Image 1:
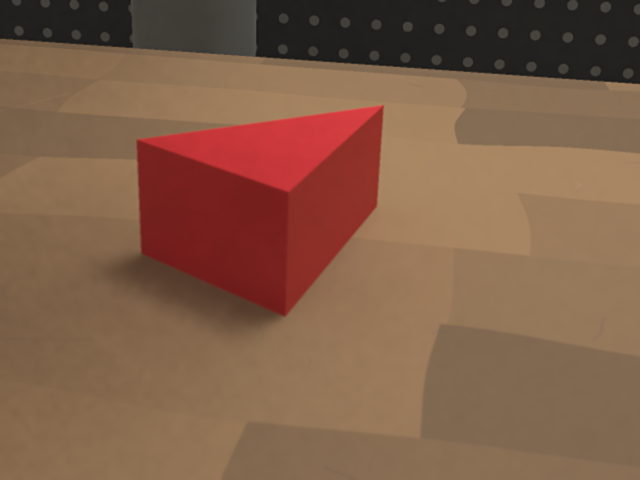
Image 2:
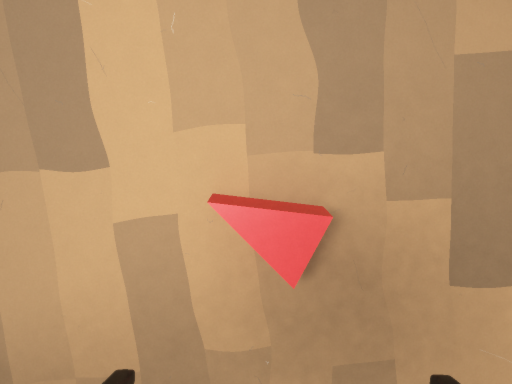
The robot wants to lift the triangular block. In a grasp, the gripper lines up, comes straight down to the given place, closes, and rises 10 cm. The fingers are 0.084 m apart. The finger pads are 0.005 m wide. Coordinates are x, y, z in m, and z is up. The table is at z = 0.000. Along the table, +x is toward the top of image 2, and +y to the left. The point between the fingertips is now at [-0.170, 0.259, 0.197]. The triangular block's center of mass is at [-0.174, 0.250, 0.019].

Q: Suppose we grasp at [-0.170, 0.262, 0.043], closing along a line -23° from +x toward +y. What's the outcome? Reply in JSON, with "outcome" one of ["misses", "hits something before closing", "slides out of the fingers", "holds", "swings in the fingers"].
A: {"outcome": "misses"}
